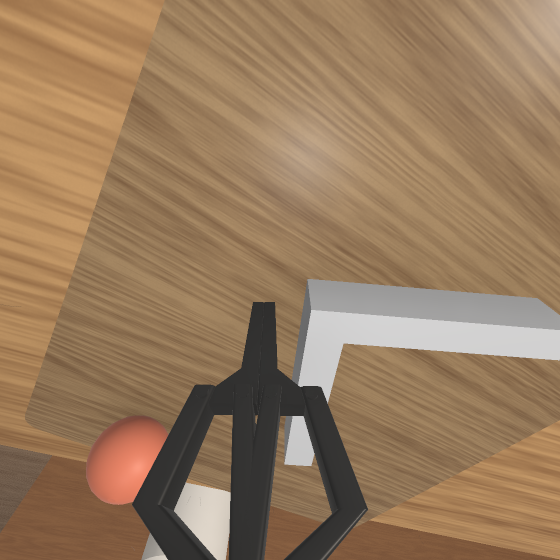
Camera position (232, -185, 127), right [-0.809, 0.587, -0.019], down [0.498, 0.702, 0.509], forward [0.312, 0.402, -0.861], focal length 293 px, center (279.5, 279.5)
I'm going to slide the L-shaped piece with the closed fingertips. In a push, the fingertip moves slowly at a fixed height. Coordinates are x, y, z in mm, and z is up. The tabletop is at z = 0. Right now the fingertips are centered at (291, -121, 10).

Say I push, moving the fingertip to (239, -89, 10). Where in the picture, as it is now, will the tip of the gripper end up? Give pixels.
(390, 304)

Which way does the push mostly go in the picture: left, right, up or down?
right

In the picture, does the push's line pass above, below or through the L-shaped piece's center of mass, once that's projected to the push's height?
Above it

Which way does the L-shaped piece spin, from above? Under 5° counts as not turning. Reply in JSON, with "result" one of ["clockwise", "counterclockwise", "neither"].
{"result": "clockwise"}
